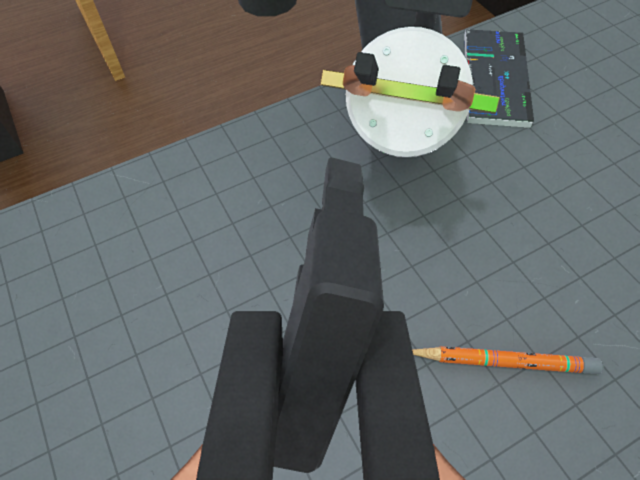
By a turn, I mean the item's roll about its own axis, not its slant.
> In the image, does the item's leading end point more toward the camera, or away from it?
away
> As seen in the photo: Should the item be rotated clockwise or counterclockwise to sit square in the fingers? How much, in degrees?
counterclockwise, 14 degrees
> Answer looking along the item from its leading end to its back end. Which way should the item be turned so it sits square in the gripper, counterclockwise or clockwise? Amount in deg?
clockwise, 14 degrees
